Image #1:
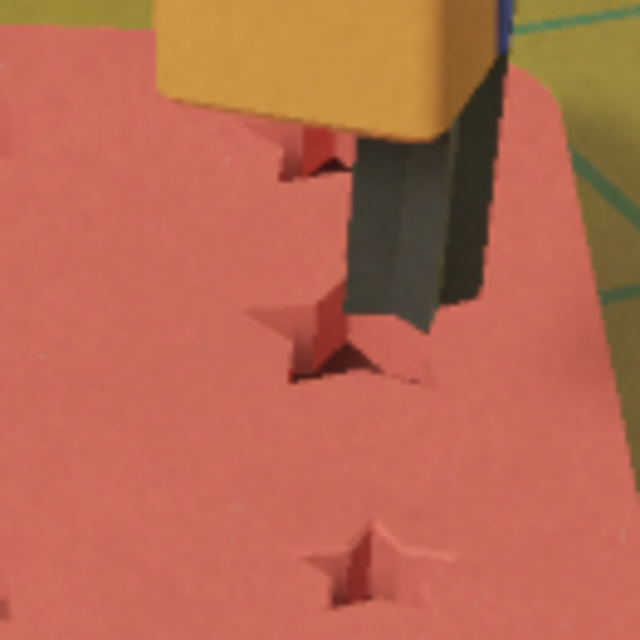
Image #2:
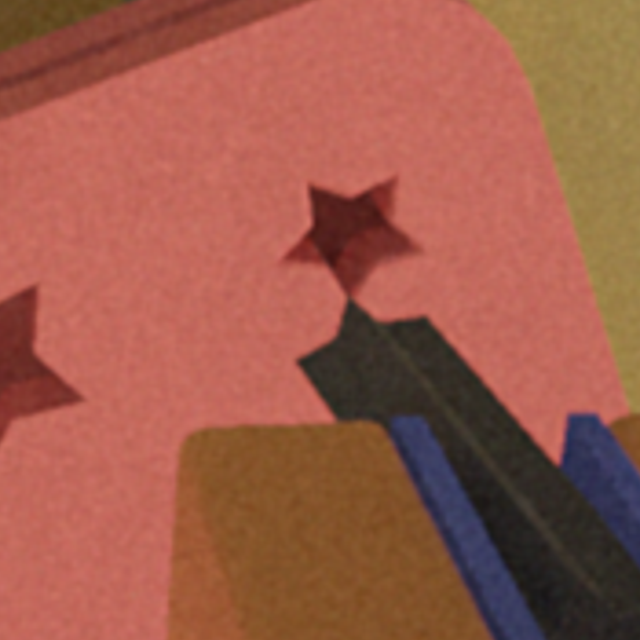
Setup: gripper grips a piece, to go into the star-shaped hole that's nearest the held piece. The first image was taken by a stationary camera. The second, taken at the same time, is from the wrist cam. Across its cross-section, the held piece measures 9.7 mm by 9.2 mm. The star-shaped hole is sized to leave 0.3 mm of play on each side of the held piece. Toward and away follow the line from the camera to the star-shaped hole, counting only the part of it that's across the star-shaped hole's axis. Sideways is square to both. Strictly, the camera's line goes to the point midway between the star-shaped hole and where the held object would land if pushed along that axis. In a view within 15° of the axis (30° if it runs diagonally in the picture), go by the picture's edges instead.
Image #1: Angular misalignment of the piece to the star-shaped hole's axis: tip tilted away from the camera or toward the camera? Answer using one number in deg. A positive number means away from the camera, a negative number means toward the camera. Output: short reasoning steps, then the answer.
If it were straight, the piece would be seen about 60° from end-on
It's seen about 56° from end-on
Its tail end leans 60 - 56 = 4° toward the camera, so its tip points away from the camera
Final answer: 4
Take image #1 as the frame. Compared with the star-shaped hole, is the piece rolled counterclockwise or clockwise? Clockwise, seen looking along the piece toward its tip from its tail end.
clockwise
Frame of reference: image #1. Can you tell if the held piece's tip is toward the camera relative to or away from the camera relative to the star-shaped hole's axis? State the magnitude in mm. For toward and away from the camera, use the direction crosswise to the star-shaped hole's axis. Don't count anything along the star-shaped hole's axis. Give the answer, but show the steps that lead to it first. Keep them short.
Image #1: tip at (404, 294), star-shaped hole at (377, 568)
Image #2: tip at (364, 355), star-shaped hole at (349, 236)
Let g be the gap along the axis, d the offset away from image #1's camera, and s the offset to the right in image #1
s ≈ 0.3 mm
In image #1 it looks 18.2 mm out along the axis: 0.82 g + 0.57 d = 18.2
In image #2 it looks -3.4 mm across the axis (right is positive): -0.96 d + 0.28 s = -3.4
Solving: g = 19.7 mm, d = 3.6 mm
Final answer: away, 3.6 mm
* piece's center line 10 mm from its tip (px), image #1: (417, 166)
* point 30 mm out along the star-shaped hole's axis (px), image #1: (410, 181)
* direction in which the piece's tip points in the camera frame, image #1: [-0.07, 0.78, 0.62]
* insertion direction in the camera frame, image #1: [-0.06, 0.83, 0.56]
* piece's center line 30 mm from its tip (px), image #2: (528, 568)
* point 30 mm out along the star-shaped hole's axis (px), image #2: (456, 413)
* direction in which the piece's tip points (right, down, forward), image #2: [-0.08, -0.34, 0.94]
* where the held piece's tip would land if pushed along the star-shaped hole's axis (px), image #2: (303, 245)
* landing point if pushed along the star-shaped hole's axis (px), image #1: (383, 539)
